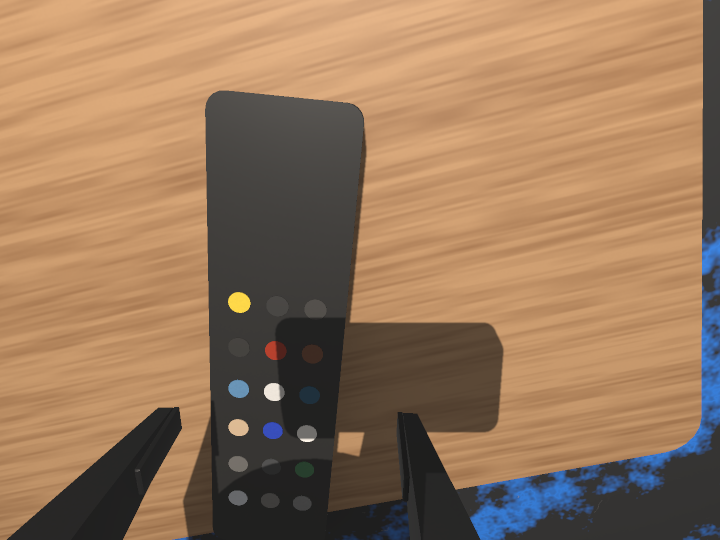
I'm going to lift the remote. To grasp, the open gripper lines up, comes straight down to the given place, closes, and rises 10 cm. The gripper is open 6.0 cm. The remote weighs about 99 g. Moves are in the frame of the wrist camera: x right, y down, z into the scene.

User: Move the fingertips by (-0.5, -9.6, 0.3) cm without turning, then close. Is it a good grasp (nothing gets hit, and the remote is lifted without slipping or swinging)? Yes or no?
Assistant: No

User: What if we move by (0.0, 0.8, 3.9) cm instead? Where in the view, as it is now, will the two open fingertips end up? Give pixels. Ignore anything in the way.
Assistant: (222, 403) and (388, 407)

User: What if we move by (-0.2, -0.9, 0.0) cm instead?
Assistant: (173, 383) and (389, 388)

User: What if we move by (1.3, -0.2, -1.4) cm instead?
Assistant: (211, 428) and (453, 434)

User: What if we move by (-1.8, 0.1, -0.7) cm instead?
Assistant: (104, 429) and (332, 435)

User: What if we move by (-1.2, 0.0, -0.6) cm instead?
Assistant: (126, 424) and (352, 430)

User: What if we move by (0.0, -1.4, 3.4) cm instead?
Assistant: (218, 346) and (389, 350)
